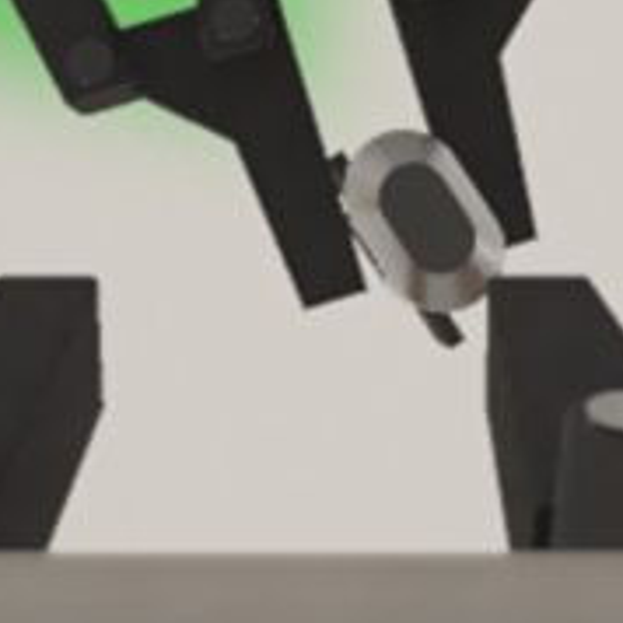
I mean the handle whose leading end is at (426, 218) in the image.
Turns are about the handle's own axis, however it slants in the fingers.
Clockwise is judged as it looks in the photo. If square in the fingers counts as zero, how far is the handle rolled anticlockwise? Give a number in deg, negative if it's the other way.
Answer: 16
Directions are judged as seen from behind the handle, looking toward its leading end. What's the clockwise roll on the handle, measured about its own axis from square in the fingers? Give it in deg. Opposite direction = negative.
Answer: 16
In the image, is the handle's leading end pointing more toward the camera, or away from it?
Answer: toward
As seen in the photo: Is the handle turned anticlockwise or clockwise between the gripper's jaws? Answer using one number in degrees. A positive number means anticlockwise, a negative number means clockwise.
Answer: 16
